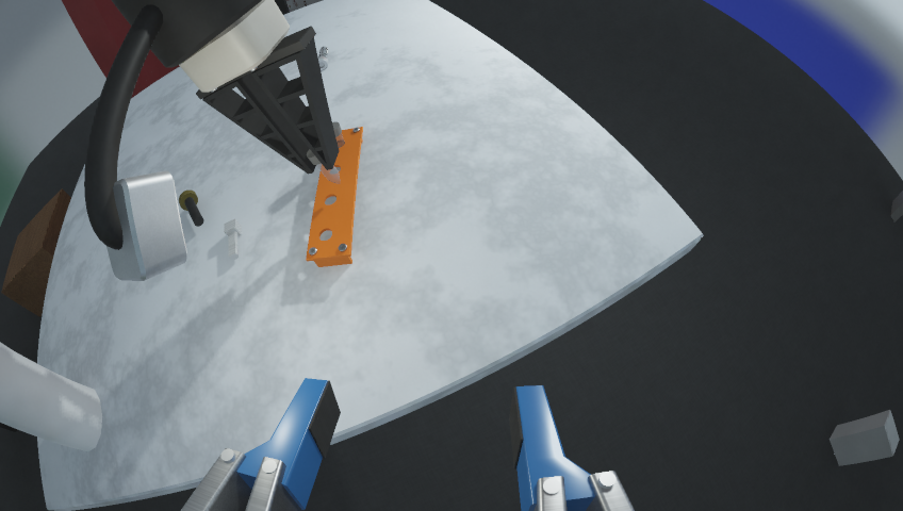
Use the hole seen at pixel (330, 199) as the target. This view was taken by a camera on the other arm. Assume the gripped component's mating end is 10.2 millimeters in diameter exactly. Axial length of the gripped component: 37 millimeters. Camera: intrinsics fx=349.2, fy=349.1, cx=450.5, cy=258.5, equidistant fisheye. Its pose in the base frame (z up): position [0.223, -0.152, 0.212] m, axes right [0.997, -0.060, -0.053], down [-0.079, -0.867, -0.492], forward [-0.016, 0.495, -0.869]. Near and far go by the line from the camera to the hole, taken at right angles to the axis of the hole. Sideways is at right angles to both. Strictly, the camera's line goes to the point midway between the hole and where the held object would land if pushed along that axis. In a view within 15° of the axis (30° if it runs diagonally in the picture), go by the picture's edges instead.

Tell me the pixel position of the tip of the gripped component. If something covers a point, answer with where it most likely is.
(338, 183)
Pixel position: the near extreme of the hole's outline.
(332, 204)
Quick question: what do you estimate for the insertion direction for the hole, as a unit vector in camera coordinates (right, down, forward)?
[0.05, 0.49, 0.87]
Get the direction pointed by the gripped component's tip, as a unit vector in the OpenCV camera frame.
[0.25, 0.45, 0.86]
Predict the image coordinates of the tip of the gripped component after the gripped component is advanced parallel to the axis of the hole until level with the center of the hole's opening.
(342, 191)
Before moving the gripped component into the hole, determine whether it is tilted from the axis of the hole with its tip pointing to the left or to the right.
Right
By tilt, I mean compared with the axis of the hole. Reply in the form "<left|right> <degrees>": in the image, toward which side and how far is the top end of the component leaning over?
left 11
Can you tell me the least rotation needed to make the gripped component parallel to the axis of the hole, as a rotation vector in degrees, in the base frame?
[-1, 12, 0]
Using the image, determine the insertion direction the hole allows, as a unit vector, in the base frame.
[0.00, 0.00, -1.00]
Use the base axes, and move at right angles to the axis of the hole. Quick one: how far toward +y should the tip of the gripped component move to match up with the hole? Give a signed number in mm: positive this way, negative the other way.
-6.8
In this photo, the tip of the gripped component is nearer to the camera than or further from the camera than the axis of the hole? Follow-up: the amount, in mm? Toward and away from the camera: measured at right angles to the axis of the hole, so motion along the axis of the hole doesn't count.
Further, 1.8 mm
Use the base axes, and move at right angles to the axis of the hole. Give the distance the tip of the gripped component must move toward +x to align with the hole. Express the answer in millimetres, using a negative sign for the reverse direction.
-9.6
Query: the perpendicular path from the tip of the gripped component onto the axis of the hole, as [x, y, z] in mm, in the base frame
[-9.6, -6.8, 0.0]
